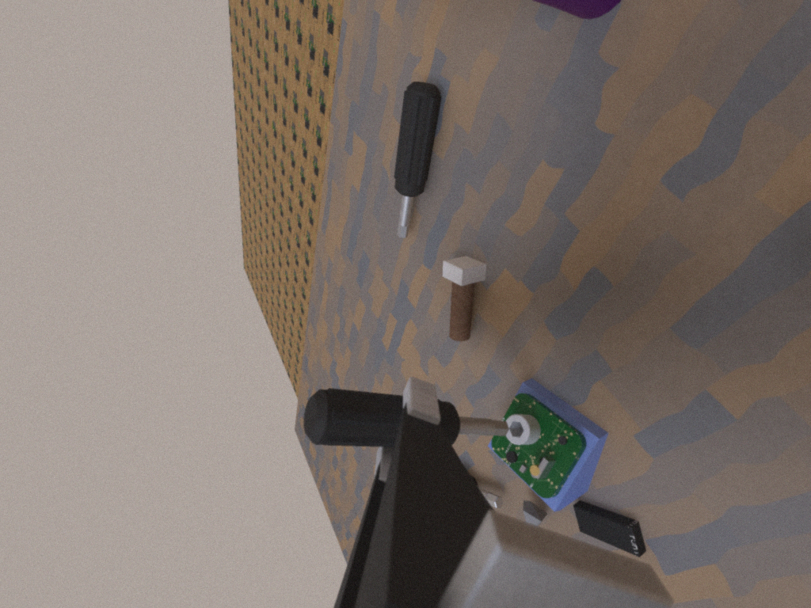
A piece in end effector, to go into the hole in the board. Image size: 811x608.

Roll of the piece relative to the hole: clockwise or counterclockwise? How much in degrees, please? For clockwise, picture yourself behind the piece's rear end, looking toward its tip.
0°
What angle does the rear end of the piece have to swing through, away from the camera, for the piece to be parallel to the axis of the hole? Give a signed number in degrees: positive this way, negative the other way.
-11
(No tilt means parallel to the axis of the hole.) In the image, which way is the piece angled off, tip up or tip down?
Tip down
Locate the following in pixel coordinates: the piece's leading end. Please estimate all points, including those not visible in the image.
(504, 428)
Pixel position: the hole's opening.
(516, 429)
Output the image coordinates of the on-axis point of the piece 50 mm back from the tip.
(423, 422)
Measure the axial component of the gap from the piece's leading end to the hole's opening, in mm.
11.8 mm
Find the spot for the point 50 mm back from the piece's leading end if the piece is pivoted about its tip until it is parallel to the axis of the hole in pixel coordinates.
(436, 427)
